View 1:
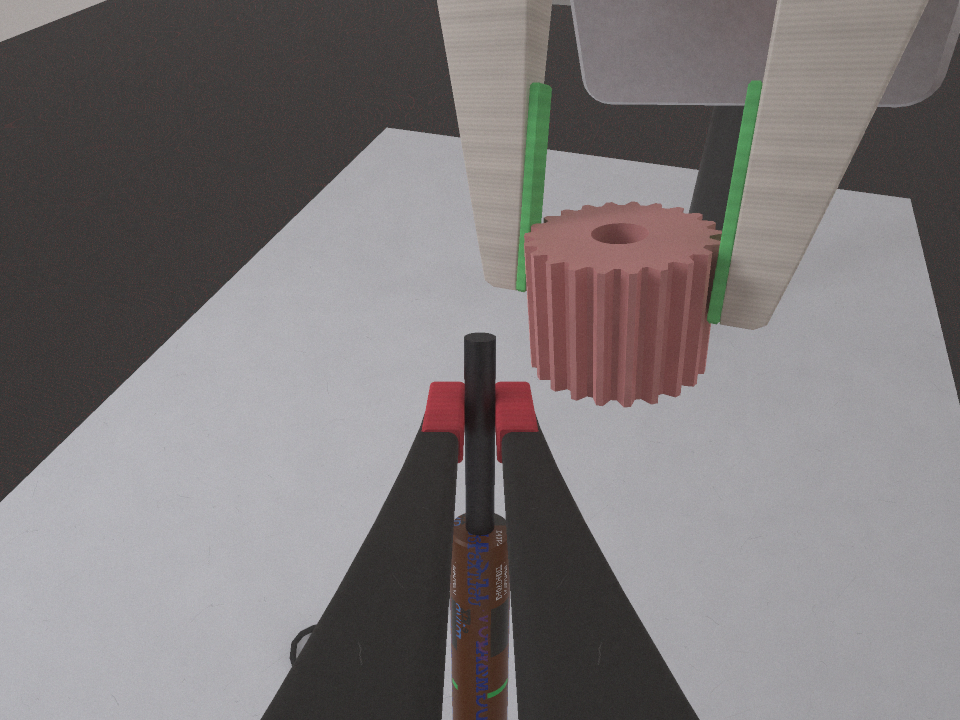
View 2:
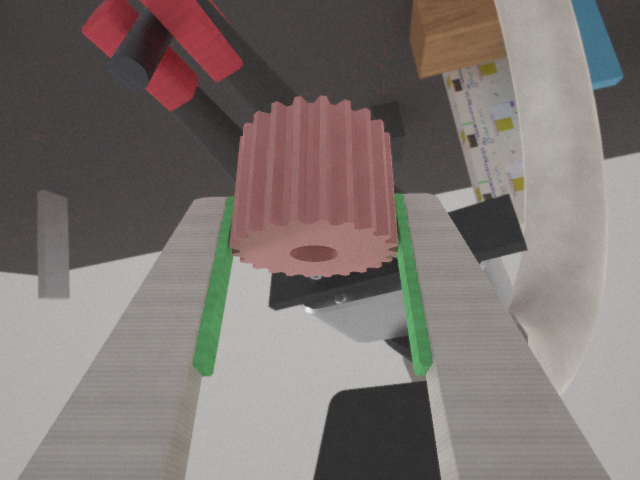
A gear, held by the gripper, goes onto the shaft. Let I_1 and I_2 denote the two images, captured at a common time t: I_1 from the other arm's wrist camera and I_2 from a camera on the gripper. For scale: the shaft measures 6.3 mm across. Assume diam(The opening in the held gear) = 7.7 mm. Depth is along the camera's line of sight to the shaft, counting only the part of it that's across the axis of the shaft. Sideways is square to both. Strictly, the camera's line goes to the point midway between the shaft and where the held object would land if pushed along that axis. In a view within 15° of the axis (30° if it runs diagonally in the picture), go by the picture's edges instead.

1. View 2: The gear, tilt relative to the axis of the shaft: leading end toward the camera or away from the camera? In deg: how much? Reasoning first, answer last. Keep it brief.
Leading end at (315, 149)
10 mm back along its center line: (314, 199)
If it were straight, that would be at (312, 190)
The difference has a component of 9.0 px away from the camera
At about 4.42 px/mm, that's 9.0 / 4.42 = 2.0 mm
Its back end leans asin(2.0 / 10) = 12° that way, so its leading end points toward the camera
Answer: Toward, 12°
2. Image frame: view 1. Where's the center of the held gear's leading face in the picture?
(615, 355)
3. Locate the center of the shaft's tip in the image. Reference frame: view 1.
(479, 337)
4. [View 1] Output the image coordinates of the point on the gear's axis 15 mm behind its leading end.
(618, 265)
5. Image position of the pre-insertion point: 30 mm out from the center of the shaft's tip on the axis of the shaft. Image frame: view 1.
(479, 176)
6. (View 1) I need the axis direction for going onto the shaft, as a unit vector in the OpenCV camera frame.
[0.00, 0.94, 0.34]
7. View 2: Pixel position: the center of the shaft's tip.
(128, 74)
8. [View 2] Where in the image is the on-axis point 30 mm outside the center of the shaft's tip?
(43, 217)
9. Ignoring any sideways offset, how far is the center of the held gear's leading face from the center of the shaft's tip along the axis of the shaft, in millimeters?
4.9 mm
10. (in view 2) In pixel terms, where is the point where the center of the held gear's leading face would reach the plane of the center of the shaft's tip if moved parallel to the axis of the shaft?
(316, 131)
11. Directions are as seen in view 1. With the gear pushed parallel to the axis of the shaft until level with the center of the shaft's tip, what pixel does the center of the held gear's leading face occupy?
(613, 385)
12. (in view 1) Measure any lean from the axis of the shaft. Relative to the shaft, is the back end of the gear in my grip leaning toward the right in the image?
No
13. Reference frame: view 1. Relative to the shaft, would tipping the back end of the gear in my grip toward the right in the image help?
Yes
